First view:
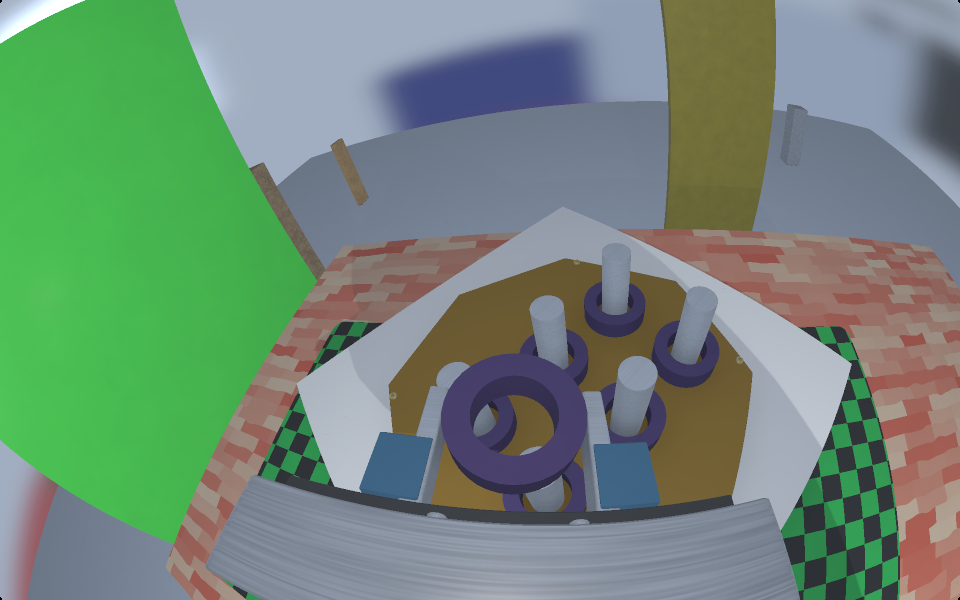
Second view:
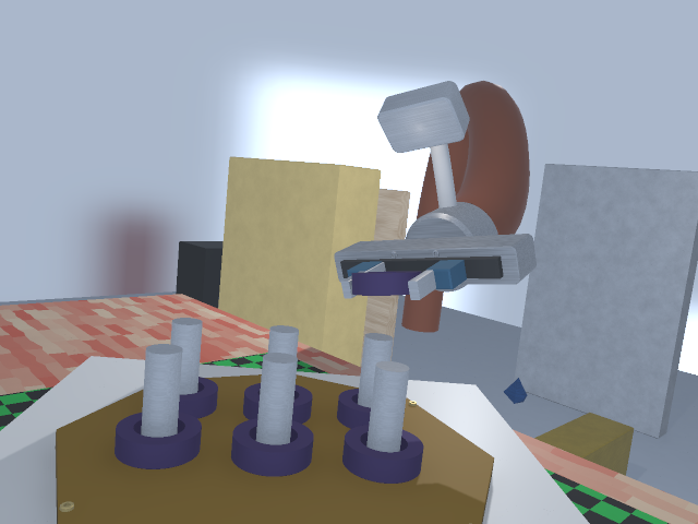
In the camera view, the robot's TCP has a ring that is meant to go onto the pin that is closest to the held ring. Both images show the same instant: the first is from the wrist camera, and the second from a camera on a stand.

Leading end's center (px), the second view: (387, 293)

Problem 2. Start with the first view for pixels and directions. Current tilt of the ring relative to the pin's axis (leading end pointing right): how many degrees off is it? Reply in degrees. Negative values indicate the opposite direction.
-9

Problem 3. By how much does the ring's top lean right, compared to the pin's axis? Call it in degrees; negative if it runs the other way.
+9

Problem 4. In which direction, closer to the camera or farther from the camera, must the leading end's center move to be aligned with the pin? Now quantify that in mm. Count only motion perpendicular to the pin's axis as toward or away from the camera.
Closer, 5.5 mm

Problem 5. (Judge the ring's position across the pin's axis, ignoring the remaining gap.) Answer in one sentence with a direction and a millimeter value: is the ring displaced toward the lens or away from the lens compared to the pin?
It is displaced 5.5 mm away from the lens.

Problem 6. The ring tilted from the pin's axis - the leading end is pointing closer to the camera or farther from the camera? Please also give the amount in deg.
Farther, 5 degrees

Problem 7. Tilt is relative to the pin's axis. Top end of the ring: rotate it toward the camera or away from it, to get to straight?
Away
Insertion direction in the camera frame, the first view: [0.24, 0.70, 0.68]
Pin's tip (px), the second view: (379, 336)
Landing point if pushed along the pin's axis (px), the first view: (525, 459)
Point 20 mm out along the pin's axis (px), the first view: (531, 451)
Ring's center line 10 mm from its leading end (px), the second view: (386, 277)
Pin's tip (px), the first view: (537, 467)
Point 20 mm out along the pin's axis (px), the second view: (382, 307)
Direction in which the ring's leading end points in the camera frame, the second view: [0.03, 1.00, 0.01]
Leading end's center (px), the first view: (513, 430)
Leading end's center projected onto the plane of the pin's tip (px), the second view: (381, 339)
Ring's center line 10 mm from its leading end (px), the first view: (514, 418)

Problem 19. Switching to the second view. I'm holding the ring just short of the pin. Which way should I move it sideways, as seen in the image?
Left.

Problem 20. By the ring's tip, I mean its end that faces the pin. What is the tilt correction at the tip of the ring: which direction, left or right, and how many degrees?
Left, 8°
